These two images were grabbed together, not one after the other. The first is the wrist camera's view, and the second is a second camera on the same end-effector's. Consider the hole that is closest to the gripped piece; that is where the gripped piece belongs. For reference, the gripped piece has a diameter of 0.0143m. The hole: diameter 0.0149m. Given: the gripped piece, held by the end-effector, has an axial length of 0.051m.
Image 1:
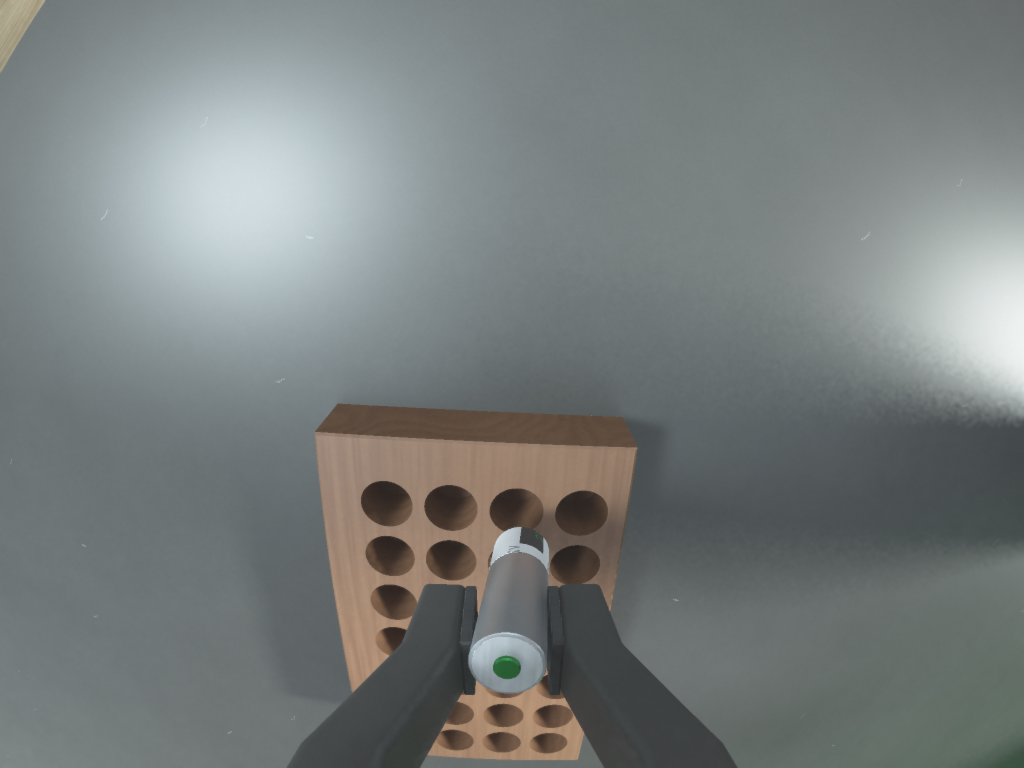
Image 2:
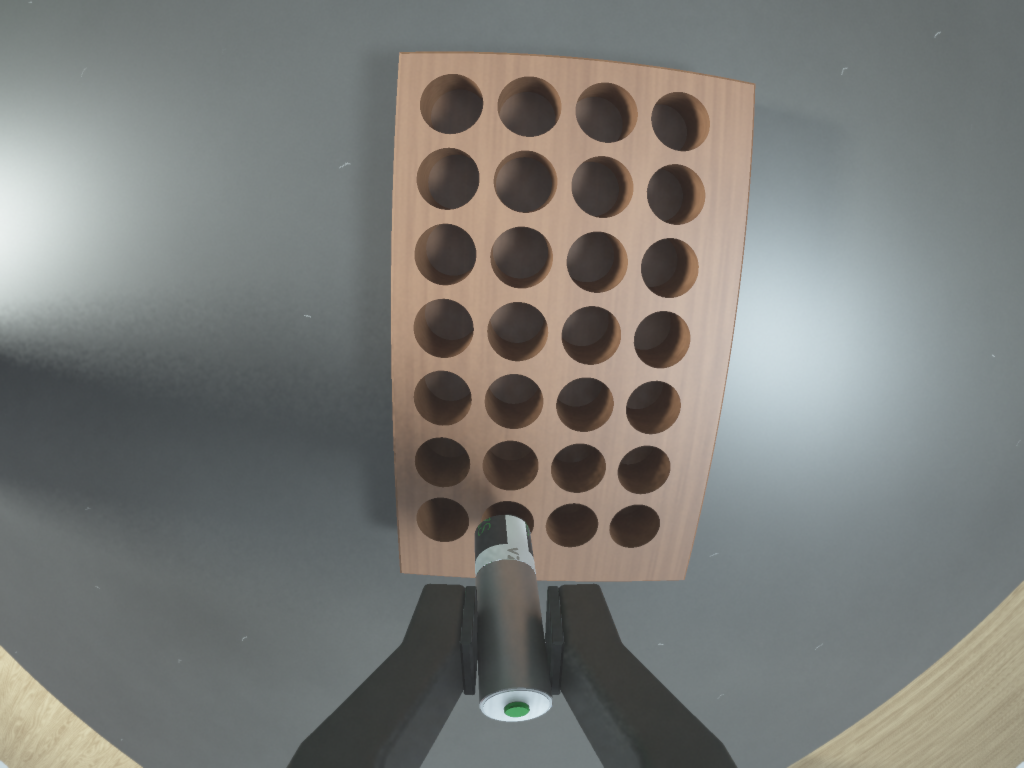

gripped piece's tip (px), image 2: (502, 534)
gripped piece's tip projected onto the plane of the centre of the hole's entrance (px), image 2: (503, 509)
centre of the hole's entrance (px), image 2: (507, 523)

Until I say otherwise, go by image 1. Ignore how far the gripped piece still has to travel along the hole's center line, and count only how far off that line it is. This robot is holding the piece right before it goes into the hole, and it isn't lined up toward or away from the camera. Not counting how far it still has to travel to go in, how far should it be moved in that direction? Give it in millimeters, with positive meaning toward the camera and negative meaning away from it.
+4.7 mm

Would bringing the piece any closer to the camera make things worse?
No
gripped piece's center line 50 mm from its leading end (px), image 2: (516, 706)
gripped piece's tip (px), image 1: (521, 551)

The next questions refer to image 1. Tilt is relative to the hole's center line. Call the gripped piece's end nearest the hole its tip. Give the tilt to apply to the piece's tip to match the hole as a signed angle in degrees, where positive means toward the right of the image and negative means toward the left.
-4°

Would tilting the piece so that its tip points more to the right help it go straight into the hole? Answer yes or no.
no

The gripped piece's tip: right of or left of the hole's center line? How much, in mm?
right, 1.1 mm

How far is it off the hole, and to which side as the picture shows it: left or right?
1.1 mm to the right

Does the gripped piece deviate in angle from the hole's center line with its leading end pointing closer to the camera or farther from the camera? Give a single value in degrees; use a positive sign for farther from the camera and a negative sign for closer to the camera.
10

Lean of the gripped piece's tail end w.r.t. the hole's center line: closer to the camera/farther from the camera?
closer
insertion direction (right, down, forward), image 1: [0.00, -0.31, 0.95]
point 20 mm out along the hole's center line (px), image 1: (517, 553)
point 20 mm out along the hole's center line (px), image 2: (506, 566)
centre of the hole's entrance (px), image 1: (516, 511)
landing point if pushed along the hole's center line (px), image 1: (520, 525)
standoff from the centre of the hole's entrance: 12.5 mm

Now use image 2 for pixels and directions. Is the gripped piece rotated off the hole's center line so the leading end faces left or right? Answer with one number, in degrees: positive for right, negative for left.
-4
